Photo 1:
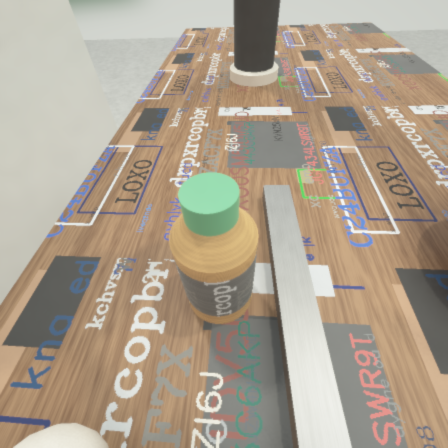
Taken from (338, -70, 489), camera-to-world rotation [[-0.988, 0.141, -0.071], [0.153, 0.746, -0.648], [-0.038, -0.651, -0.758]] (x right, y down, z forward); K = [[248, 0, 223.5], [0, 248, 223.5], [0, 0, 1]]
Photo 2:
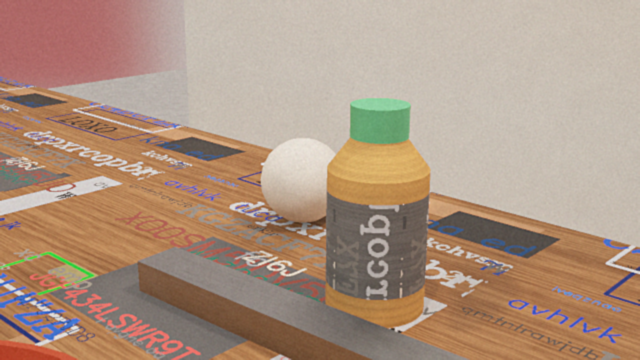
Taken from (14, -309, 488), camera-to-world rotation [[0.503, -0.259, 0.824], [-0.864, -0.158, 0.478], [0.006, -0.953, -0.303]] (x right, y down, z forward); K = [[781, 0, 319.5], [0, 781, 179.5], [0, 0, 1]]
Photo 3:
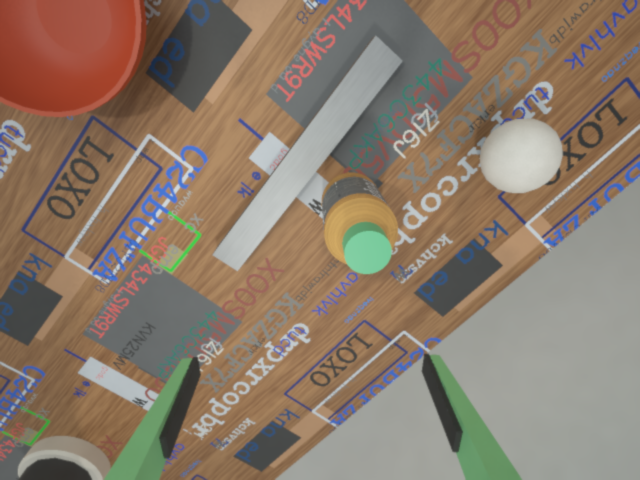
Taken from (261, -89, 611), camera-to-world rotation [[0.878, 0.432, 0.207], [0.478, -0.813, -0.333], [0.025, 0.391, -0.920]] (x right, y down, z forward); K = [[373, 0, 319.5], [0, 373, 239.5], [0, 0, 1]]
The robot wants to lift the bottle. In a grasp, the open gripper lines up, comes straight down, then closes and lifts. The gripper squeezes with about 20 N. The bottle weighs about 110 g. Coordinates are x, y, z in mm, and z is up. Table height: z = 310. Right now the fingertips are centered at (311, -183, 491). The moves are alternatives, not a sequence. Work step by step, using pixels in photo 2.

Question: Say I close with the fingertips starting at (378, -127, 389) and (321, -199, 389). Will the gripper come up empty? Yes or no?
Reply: Open fingertips: (367, 127) and (456, 174)
Their height above the table: 79 mm
Way in: clear.
The fingers overlap it by 24 mm from their tips.
They meet a corner or a slope.
That's too steep for friction to hold.
Answer: Yes

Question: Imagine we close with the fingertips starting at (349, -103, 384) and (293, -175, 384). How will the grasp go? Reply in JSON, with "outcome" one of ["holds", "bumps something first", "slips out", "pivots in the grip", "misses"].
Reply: Open fingertips: (301, 142) and (376, 195)
Their height above the table: 74 mm
Way in: clear.
The fingers overlap it by 10 mm from their tips.
They meet a corner or a slope.
That's too steep for friction to hold.
Answer: {"outcome": "slips out"}

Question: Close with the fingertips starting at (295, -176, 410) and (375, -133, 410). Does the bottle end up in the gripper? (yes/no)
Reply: Open fingertips: (383, 134) and (375, 90)
Their height above the table: 100 mm
Way in: clear.
The fingers overlap it by 3 mm from their tips.
Width at the pads: 27 mm
Once gripped, the pads press on it head-on.
Weight: about 110 g
Center of mass: (376, 223), 1 mm horizontally from the middle of where it's gripped
The pads can hold that.
Answer: yes

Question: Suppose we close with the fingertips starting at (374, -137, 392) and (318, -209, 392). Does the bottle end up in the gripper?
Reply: Open fingertips: (381, 126) and (477, 174)
Their height above the table: 82 mm
Way in: clear.
The fingers overlap it by 2 mm from their tips.
They only catch its edge, so the first finger pushes it aside.
Answer: No

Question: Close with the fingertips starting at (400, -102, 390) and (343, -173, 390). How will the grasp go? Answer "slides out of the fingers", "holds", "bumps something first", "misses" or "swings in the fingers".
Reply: Open fingertips: (344, 112) and (421, 152)
Their height above the table: 80 mm
Way in: a finger hits the bottle at (413, 146).
Answer: bumps something first
